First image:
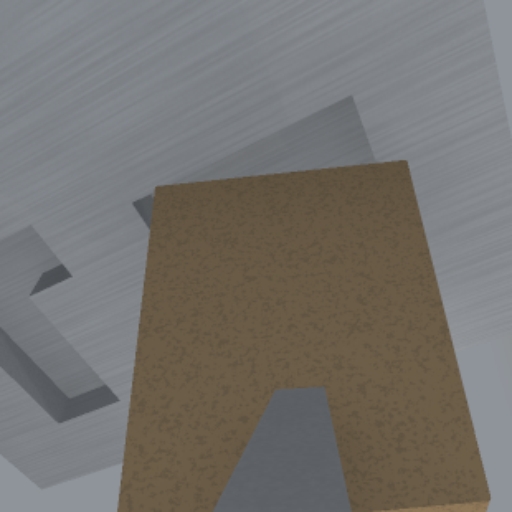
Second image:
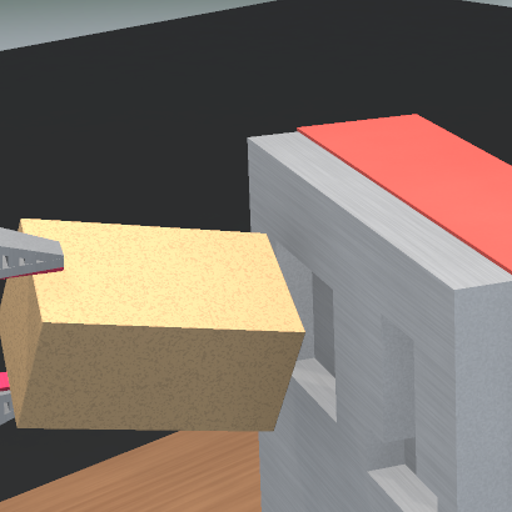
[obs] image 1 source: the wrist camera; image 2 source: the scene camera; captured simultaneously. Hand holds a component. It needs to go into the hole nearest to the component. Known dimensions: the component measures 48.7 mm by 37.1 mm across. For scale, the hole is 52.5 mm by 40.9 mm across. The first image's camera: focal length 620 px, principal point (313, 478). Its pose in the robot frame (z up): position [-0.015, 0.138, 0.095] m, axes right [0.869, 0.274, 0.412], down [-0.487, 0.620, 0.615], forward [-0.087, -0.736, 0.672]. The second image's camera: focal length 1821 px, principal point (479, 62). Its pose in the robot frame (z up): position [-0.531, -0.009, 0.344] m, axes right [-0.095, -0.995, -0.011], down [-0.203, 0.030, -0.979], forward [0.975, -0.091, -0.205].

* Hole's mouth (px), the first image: (278, 238)
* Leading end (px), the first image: (290, 252)
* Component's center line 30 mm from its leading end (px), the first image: (297, 354)
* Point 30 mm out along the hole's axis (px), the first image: (270, 311)
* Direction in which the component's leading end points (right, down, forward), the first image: [-0.06, -0.85, 0.53]
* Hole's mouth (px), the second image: (305, 328)
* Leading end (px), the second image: (270, 330)
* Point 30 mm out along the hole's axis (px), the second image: (208, 343)
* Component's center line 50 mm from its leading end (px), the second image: (106, 324)
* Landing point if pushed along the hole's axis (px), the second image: (301, 325)
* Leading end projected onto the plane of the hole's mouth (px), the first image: (292, 231)

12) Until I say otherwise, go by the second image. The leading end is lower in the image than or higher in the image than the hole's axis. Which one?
Higher

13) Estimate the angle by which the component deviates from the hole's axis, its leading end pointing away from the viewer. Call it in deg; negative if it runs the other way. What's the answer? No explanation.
4

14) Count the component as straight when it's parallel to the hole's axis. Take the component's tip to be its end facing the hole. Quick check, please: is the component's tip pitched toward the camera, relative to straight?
No

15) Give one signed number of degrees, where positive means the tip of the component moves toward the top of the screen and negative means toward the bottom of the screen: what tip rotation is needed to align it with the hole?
11

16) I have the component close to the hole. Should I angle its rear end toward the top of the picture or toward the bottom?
Bottom

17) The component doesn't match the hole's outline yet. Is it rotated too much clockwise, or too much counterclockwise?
It's rotated too much clockwise.

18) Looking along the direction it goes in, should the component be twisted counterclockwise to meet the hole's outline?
Yes.

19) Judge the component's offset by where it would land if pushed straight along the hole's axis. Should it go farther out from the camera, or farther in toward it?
Farther in toward the camera, 3.4 mm.

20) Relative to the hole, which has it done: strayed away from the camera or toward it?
away

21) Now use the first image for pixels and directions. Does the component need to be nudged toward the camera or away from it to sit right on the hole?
Away from it

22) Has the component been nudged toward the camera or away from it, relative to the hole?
Toward it
